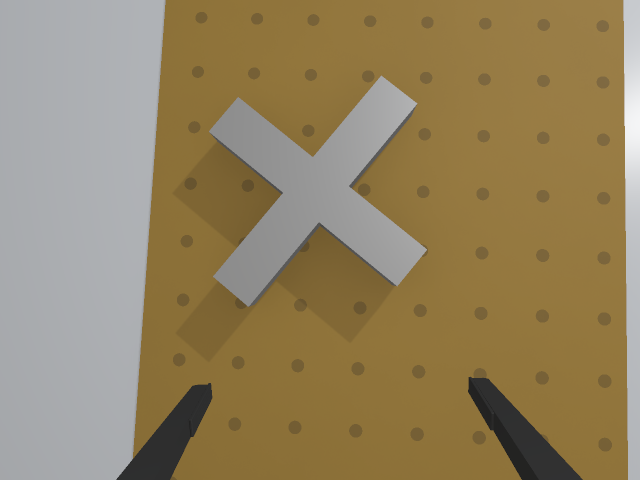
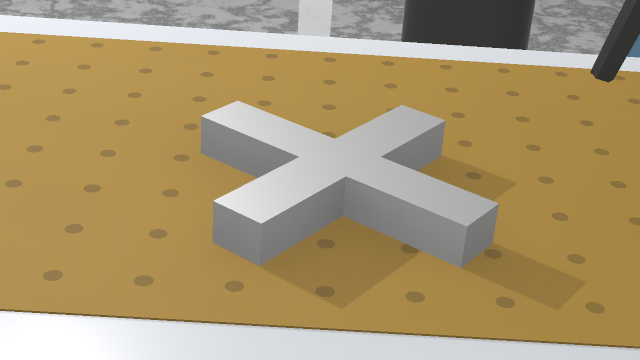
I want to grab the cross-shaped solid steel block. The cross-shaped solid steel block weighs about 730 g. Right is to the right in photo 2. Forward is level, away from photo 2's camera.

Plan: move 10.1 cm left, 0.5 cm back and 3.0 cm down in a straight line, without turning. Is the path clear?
Yes.
